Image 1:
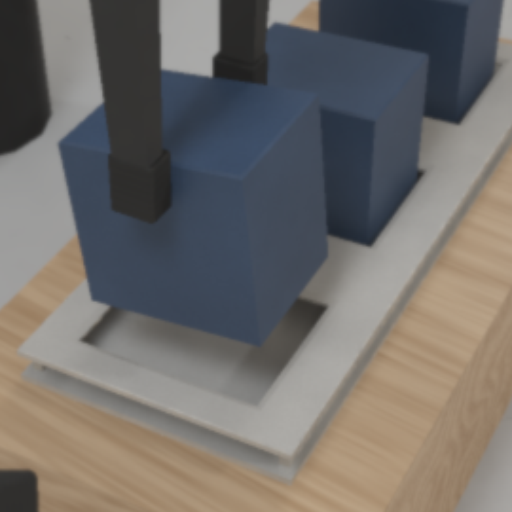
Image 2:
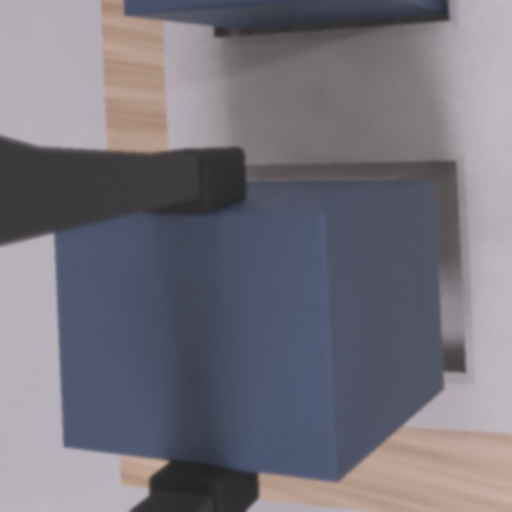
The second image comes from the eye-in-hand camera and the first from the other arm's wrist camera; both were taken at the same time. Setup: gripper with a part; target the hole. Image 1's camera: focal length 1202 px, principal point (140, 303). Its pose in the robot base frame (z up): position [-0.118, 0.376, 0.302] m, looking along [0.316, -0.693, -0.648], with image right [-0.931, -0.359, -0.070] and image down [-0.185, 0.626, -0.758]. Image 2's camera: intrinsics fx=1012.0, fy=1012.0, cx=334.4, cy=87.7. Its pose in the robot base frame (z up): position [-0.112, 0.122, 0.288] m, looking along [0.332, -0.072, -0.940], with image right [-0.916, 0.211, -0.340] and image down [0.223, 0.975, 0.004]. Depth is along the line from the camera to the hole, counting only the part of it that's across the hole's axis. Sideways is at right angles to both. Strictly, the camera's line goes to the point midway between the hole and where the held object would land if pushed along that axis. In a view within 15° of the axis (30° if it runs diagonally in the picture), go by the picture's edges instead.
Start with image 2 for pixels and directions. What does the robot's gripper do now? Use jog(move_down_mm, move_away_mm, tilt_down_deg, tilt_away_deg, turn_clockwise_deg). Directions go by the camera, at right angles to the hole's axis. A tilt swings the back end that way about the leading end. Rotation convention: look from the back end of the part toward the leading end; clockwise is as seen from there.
jog(-1.2, 2.1, 2, -4, 0)
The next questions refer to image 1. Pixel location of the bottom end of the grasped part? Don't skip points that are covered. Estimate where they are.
(210, 280)
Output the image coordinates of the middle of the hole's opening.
(204, 320)
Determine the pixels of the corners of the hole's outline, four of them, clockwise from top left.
(159, 248), (329, 302), (256, 403), (78, 337)
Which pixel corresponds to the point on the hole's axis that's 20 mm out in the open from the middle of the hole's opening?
(202, 263)
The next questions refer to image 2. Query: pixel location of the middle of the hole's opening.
(335, 265)
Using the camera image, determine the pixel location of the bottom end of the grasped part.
(321, 279)
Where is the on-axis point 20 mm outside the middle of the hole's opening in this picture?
(301, 282)
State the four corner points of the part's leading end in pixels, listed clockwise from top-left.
(212, 184), (432, 183), (441, 384), (220, 366)
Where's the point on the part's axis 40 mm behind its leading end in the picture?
(216, 323)
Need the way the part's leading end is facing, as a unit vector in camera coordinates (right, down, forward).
[0.42, -0.01, 0.91]
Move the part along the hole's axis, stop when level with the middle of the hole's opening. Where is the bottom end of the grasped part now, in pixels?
(346, 266)
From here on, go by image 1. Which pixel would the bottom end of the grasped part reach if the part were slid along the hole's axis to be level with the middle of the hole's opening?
(212, 322)
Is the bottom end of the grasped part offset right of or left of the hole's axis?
Right
